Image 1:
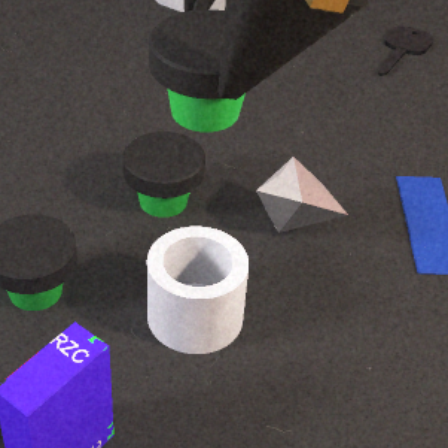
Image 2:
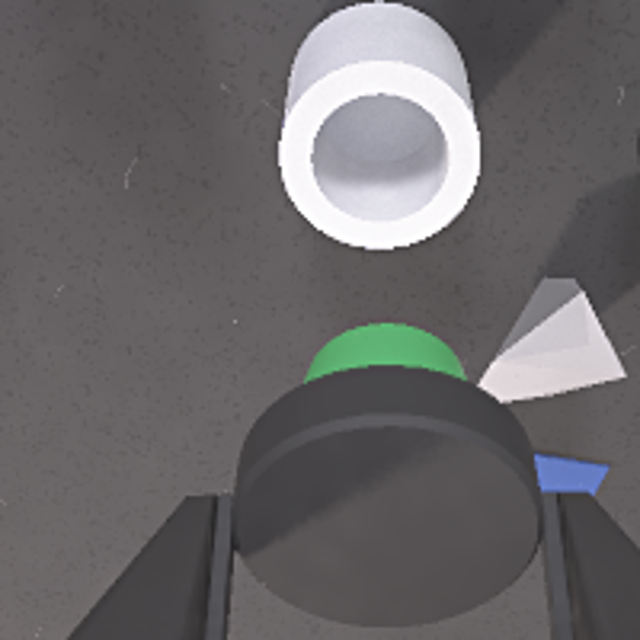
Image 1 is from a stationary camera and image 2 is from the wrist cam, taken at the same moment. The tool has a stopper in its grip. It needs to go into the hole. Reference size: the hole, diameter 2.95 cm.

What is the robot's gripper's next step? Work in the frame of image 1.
It's lined up and straight, so guide it straight in.
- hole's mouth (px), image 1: (197, 261)
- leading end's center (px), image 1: (205, 111)
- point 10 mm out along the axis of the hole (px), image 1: (198, 243)
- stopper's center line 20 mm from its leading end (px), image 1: (207, 64)
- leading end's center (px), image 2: (385, 388)
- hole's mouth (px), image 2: (380, 161)
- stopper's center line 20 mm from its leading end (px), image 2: (386, 481)
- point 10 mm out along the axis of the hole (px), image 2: (380, 183)
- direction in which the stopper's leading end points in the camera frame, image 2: [-0.01, -0.66, 0.75]
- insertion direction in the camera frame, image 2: [-0.01, -0.66, 0.75]
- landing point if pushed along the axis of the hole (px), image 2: (380, 160)
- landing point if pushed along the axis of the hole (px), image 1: (197, 261)
